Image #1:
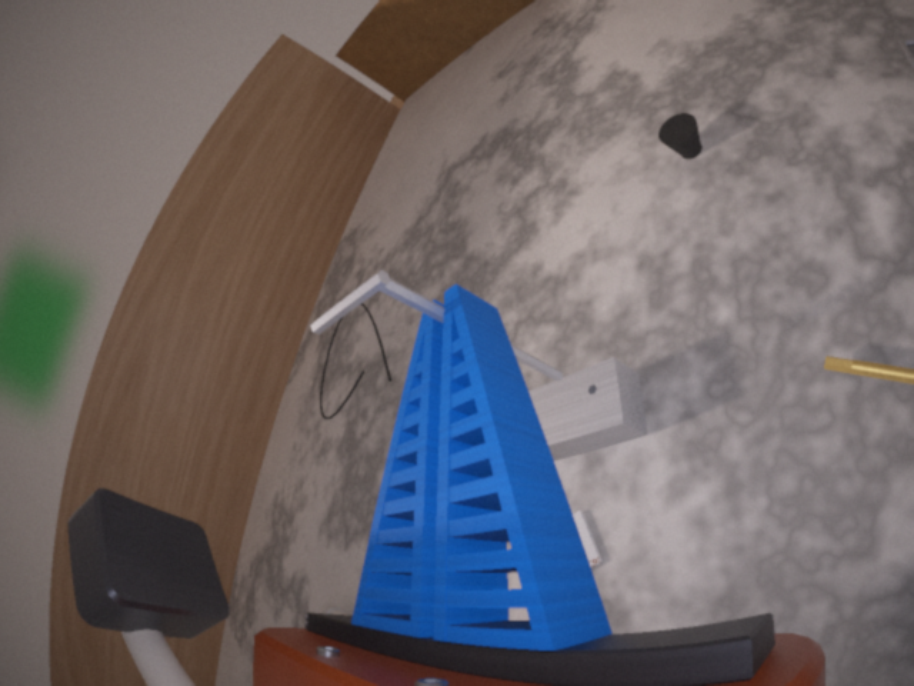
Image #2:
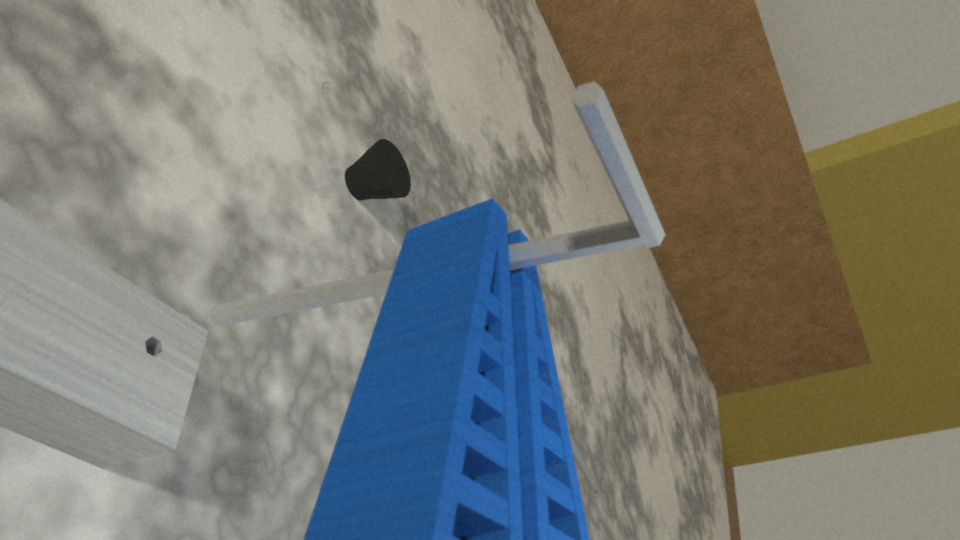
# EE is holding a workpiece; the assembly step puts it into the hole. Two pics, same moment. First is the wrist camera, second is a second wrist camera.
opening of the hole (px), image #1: (592, 389)
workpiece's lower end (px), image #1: (559, 376)
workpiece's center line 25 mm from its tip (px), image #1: (518, 354)
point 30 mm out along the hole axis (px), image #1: (545, 364)
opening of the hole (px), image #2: (153, 346)
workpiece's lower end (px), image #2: (216, 316)
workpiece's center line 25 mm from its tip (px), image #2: (328, 293)
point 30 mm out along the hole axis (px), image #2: (268, 305)
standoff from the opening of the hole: 19.2 mm
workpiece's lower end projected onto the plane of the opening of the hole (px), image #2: (145, 342)
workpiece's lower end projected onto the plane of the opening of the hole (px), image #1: (587, 391)

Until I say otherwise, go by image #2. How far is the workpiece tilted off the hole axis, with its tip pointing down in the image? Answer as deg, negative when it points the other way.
-7

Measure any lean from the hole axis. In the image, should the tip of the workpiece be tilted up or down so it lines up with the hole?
down

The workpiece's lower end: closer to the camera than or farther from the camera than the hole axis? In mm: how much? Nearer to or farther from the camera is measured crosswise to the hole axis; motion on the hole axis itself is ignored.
1.6 mm closer

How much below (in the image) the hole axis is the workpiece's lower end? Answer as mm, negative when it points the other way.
-1.4

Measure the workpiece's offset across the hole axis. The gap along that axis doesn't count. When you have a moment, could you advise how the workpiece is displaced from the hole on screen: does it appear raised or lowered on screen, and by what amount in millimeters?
Raised, 1.4 mm

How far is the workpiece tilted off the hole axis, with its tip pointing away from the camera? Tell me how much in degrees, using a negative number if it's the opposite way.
-1

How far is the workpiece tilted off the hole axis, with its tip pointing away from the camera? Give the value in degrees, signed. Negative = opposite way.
-1

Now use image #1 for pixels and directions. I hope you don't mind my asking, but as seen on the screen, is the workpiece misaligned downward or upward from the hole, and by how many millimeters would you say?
Downward, 1.5 mm

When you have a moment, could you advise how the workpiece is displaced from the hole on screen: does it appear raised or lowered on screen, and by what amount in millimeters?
Lowered, 1.5 mm
